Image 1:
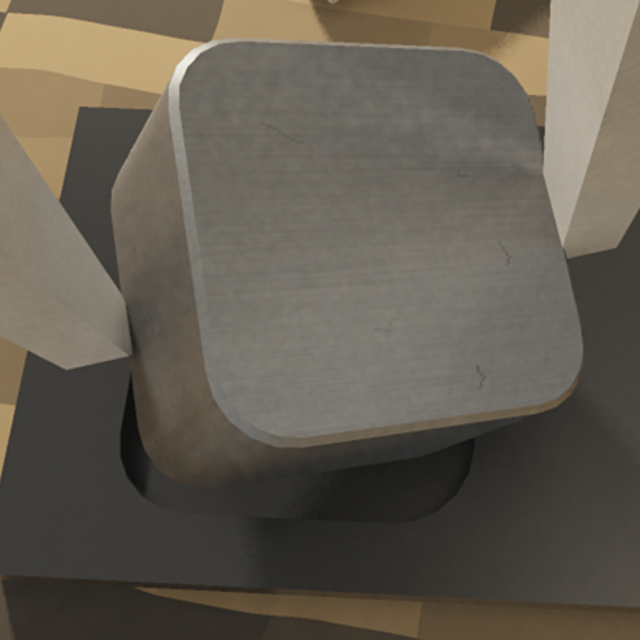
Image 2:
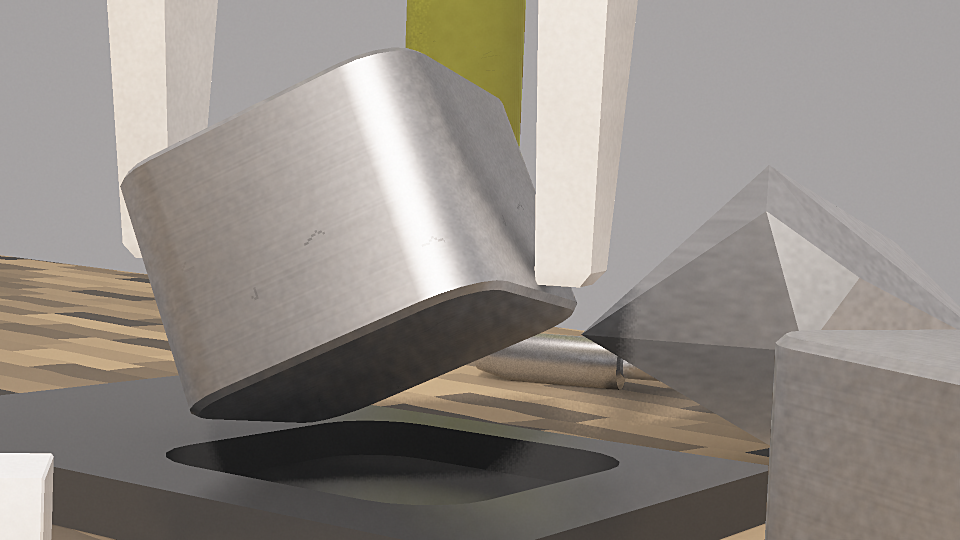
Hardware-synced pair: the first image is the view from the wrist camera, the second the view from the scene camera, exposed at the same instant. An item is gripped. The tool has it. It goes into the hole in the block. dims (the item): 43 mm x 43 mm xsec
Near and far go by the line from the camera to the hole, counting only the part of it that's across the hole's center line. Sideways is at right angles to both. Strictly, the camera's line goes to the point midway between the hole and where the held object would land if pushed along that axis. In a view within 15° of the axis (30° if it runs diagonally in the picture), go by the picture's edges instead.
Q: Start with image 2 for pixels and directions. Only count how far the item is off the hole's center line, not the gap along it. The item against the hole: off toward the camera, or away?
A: toward the camera
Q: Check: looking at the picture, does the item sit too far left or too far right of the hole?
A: Too far left
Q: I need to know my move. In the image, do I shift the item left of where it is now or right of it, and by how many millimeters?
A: Right of it, 1 mm
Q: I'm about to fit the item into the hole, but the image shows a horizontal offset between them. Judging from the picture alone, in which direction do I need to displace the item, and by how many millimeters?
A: Right, 1 mm.
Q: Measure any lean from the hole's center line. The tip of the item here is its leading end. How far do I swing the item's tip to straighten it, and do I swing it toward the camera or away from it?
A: 19°, away from the camera
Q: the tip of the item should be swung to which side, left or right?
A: left
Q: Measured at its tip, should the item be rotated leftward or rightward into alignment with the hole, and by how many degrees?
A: Leftward, 21°
